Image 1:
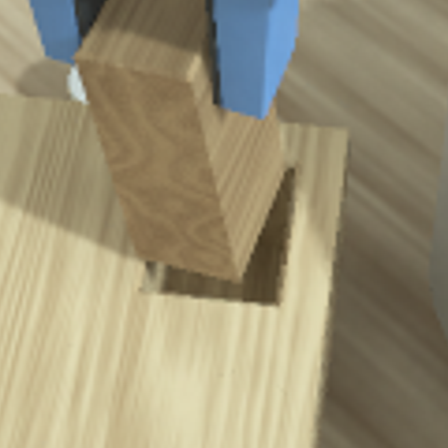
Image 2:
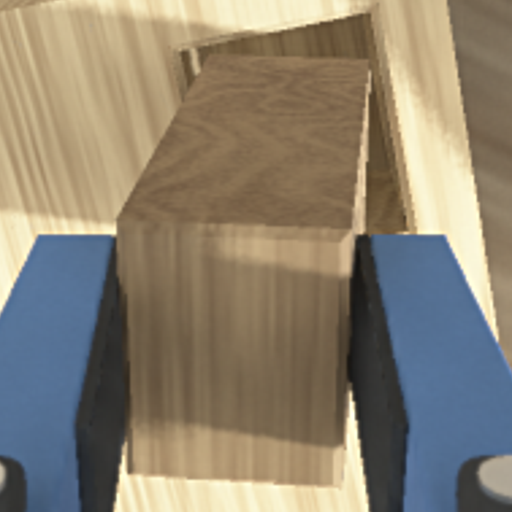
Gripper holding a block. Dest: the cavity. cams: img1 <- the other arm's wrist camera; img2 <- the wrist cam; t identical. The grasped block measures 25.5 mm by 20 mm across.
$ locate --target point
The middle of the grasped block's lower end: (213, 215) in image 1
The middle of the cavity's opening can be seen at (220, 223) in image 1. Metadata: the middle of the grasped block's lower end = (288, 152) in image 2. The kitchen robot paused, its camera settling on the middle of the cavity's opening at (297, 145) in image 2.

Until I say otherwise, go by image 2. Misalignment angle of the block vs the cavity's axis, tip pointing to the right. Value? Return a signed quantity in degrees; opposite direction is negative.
6

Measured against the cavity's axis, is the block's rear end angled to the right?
no

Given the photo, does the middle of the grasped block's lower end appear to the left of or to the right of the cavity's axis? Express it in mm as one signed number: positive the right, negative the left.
-1

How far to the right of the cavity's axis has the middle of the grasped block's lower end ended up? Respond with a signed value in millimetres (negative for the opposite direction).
-1

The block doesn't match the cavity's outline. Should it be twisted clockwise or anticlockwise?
anticlockwise

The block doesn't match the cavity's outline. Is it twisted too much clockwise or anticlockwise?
clockwise

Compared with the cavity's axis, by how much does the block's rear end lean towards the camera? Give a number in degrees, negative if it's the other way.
-1
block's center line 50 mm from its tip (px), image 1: (170, 41)
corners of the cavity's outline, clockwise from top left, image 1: (169, 151), (295, 164), (274, 301), (140, 286)
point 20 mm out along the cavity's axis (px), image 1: (216, 160)
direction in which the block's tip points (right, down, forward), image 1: [0.11, 0.69, 0.72]
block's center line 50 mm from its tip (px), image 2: (243, 319)
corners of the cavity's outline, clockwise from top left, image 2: (179, 52), (370, 13), (409, 234), (228, 268)
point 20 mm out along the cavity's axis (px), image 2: (301, 194)
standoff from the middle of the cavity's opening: 3 mm
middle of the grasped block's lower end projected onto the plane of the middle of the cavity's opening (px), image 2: (288, 147)
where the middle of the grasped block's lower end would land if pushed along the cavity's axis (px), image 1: (213, 222)
